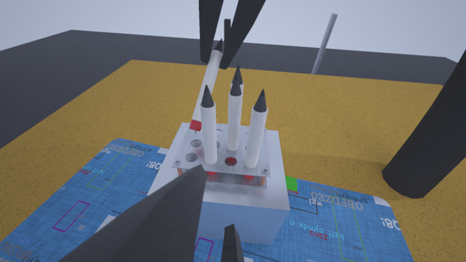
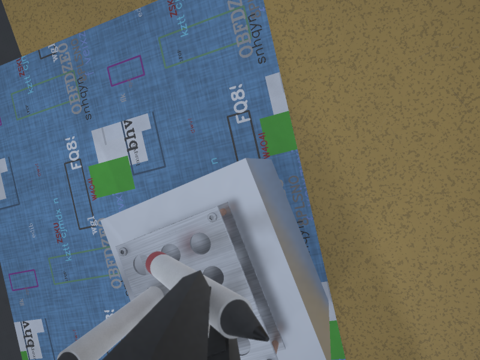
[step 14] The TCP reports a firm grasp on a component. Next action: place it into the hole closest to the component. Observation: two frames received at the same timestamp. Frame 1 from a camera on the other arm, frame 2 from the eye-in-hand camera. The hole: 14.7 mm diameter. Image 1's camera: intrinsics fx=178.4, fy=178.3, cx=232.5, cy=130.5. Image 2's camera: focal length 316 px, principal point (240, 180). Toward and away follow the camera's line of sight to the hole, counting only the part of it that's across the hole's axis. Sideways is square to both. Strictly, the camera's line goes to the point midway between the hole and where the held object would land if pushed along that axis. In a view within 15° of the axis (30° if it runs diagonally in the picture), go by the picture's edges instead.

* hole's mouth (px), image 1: (196, 143)
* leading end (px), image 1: (194, 130)
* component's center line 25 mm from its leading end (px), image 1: (200, 110)
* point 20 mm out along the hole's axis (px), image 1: (194, 131)
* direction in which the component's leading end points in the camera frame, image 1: [-0.28, 0.96, -0.04]
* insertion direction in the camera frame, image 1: [-0.04, 0.75, 0.66]
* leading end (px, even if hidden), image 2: (156, 262)
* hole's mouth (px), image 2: (170, 254)
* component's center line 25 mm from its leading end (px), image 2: (169, 271)
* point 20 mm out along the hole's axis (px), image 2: (155, 263)
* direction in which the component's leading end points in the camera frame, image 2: [-0.50, 0.04, 0.86]
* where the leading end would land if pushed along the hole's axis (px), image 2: (172, 253)
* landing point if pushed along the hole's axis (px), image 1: (196, 142)

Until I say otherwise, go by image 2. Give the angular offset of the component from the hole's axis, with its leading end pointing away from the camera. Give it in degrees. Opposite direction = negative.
+42

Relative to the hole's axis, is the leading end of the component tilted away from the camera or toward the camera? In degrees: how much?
42° away

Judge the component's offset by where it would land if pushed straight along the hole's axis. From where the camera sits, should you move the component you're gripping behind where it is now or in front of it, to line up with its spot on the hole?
Behind

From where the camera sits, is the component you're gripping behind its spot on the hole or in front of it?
In front

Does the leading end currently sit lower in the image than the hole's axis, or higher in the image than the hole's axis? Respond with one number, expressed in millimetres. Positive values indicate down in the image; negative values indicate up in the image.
-0.2

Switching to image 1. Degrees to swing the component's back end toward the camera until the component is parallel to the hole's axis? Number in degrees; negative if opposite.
+40

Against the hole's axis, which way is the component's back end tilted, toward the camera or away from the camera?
away
